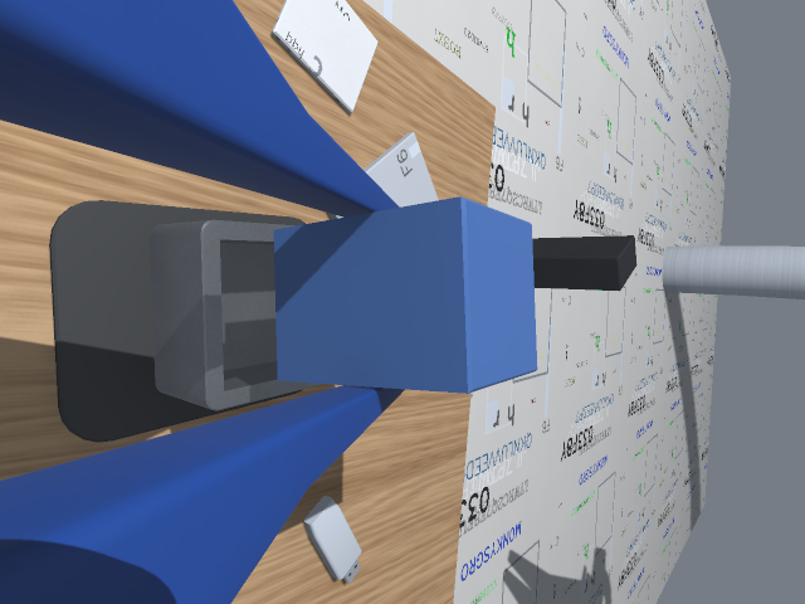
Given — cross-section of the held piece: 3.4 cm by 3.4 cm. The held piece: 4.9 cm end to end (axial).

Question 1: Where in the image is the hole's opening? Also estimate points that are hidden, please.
[283, 310]
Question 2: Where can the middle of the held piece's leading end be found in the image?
[325, 304]
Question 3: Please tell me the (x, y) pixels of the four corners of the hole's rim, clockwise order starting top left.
[219, 239], [333, 243], [334, 366], [224, 391]
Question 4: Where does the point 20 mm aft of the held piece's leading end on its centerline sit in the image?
[389, 301]
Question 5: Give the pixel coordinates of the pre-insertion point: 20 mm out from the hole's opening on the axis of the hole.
[335, 315]
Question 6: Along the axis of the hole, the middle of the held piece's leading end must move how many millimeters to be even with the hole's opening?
14.0 mm
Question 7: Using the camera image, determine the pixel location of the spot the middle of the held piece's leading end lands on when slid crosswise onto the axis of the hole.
[318, 314]
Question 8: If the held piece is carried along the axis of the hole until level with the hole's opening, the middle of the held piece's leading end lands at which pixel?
[290, 302]
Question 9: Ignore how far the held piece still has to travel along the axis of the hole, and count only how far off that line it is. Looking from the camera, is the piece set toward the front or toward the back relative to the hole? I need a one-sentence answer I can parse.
It is set toward the back.
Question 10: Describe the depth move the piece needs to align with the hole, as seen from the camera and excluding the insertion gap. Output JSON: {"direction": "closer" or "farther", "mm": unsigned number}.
{"direction": "closer", "mm": 1.9}
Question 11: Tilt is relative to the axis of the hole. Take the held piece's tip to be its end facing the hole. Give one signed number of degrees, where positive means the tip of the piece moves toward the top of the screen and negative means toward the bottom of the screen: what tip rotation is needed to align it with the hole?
6
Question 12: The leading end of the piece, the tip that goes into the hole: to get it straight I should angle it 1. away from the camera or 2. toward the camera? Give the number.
1
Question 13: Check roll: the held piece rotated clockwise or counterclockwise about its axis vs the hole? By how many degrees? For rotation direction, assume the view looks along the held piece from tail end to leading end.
4° clockwise
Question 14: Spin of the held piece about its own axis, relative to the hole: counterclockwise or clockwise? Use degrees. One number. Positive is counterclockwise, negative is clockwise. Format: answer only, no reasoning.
-4
